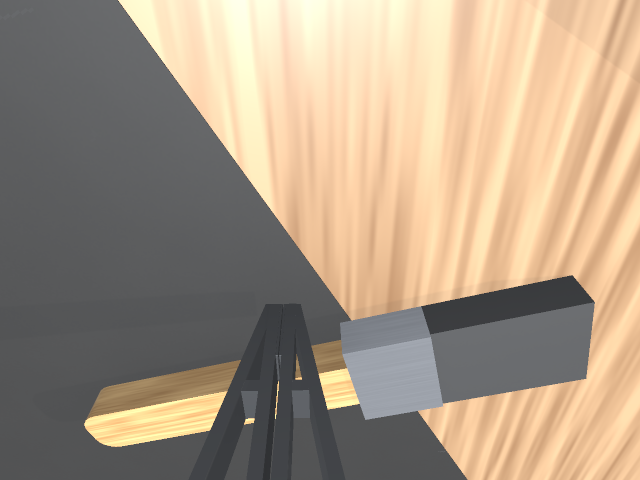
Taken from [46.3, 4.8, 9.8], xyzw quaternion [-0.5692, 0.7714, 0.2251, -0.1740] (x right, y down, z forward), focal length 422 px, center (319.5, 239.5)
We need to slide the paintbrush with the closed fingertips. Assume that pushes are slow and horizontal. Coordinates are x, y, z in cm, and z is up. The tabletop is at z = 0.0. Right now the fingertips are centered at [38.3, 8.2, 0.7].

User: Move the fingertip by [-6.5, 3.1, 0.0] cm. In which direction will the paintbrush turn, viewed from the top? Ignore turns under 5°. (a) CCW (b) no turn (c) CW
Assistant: a
